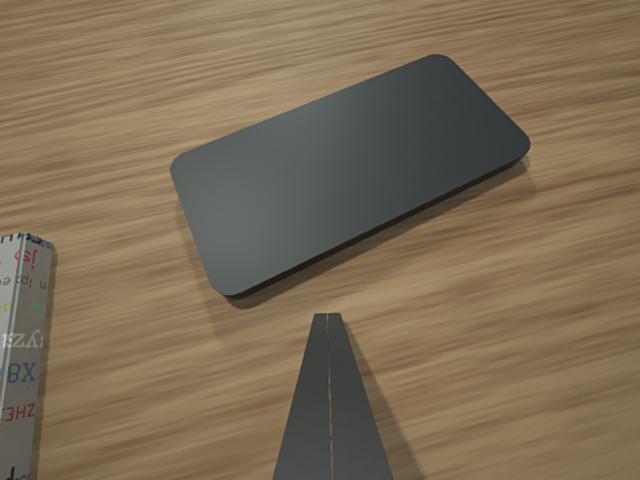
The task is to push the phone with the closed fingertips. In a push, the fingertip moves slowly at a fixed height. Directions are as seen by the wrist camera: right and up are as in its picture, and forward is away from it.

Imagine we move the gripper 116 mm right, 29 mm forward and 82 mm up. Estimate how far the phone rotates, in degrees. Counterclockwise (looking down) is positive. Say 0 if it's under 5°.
0

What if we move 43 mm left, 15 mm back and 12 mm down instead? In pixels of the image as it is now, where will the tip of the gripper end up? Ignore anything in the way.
(193, 367)
